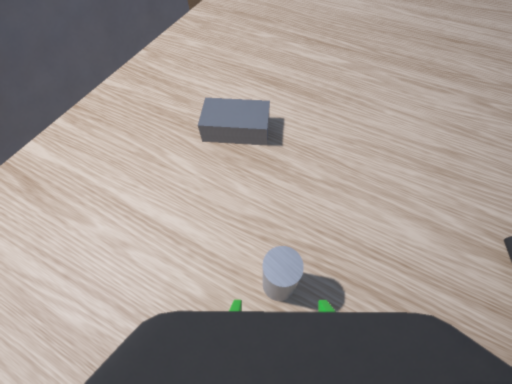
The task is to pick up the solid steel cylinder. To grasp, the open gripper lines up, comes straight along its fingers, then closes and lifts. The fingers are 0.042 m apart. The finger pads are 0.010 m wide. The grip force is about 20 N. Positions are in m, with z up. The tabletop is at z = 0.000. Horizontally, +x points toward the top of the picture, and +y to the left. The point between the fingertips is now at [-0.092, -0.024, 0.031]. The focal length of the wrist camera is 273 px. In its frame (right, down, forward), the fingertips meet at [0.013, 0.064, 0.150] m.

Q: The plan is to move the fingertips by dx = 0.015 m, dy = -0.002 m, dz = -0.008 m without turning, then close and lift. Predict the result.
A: It's held firmly, and lifts cleanly.
